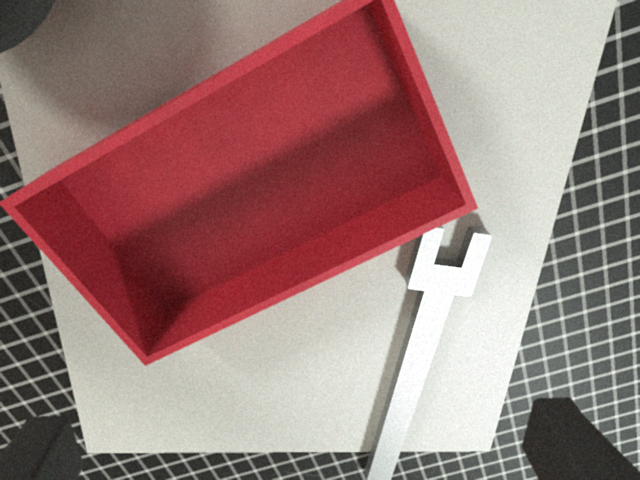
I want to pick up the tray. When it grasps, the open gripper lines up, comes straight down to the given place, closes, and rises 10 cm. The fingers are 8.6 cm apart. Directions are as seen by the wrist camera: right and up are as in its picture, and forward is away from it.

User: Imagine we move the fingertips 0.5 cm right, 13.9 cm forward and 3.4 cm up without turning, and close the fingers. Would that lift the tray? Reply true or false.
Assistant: true

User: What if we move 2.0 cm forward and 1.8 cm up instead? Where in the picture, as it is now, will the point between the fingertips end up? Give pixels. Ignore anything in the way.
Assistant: (308, 321)

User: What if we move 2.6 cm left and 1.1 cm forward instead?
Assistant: (185, 411)

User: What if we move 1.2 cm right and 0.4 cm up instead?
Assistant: (366, 408)
